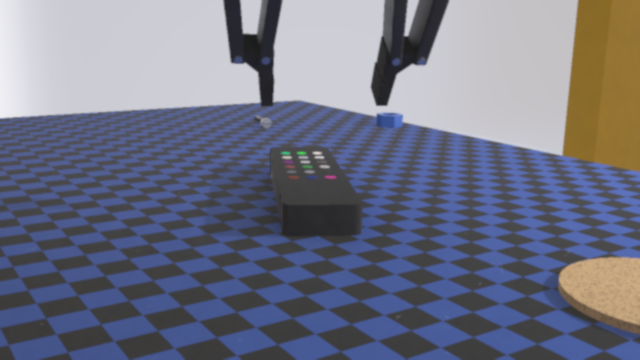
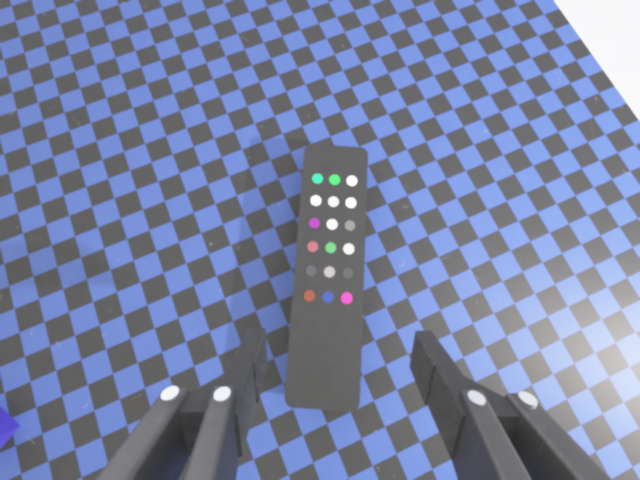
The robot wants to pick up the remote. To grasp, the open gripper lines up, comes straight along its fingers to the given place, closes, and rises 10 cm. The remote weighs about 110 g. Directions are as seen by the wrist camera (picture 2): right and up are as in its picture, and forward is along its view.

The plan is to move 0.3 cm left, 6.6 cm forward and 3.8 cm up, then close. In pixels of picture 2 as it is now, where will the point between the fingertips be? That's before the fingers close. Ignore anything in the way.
(328, 252)

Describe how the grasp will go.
It's held firmly, and lifts cleanly.

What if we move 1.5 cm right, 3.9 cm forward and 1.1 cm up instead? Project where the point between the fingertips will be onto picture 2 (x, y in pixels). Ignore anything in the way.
(361, 300)

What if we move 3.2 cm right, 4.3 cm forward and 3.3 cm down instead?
(388, 373)

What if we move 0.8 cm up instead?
(339, 329)
